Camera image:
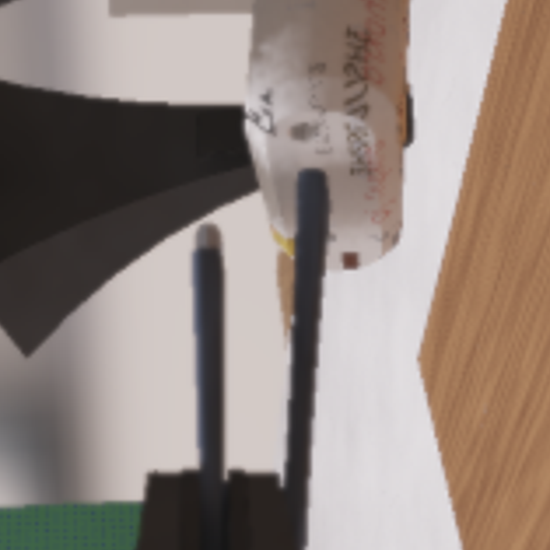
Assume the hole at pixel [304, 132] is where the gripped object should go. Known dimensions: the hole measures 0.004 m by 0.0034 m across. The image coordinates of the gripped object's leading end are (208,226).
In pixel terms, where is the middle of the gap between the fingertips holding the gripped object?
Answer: (211,490)
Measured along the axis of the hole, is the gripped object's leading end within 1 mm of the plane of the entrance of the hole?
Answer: no
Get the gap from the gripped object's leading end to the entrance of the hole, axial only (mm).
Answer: 11.0 mm
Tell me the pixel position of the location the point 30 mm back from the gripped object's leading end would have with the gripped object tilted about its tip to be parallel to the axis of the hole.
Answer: (187,485)
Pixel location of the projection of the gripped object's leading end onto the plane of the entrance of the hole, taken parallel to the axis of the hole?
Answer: (215,138)
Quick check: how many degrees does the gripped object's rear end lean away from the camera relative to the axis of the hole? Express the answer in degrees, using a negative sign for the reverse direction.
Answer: 2
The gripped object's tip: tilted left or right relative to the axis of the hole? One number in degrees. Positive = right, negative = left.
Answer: -5
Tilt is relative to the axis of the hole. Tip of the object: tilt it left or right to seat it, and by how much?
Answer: Right by 5°
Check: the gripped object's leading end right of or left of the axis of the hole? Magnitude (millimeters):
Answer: left, 9.9 mm
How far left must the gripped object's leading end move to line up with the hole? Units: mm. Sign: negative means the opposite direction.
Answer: -9.9
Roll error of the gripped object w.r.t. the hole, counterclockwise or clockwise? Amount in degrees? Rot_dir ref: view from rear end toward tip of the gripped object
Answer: Hard to tell from this view: probably between 18° clockwise and 24° counterclockwise. I'd look again from closer, or from another side.
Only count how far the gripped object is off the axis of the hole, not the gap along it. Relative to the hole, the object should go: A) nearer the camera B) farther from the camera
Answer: A
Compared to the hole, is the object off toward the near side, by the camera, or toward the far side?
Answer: Toward the far side, 2.2 mm.
